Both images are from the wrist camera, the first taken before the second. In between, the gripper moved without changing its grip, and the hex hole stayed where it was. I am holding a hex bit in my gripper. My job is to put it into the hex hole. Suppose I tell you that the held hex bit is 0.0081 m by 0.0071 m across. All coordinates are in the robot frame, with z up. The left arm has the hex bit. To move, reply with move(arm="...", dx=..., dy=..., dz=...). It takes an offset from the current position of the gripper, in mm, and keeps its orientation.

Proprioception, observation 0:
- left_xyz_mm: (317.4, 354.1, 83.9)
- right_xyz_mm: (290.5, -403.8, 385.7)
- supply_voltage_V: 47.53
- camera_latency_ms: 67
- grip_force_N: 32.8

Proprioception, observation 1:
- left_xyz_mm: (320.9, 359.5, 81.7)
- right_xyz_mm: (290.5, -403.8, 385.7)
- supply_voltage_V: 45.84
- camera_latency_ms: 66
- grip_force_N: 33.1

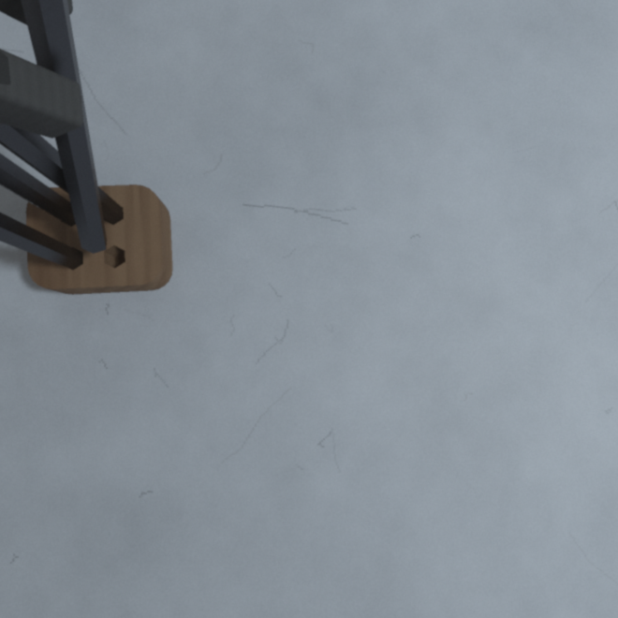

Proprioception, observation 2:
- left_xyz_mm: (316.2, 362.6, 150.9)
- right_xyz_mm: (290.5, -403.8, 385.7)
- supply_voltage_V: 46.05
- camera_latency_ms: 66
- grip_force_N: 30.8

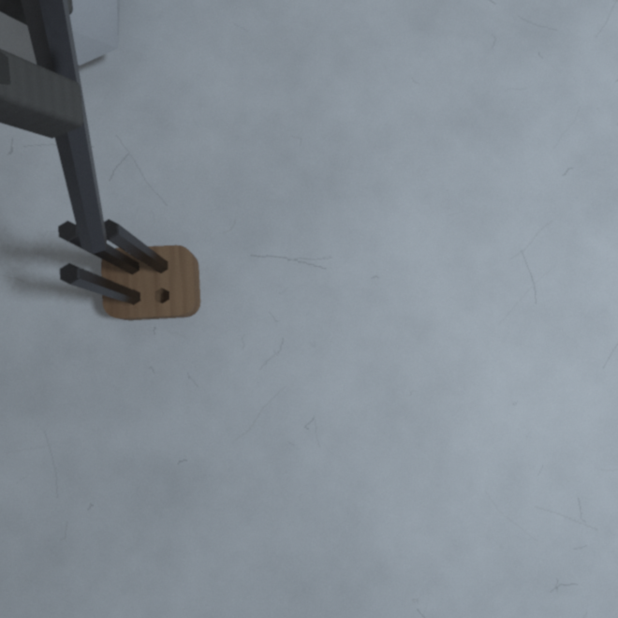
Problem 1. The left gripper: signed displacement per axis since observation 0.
(-1.2, 8.5, 67.0)

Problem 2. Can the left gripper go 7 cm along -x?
move(arm="left", dx=-70.0, dy=0.0, dz=0.0)
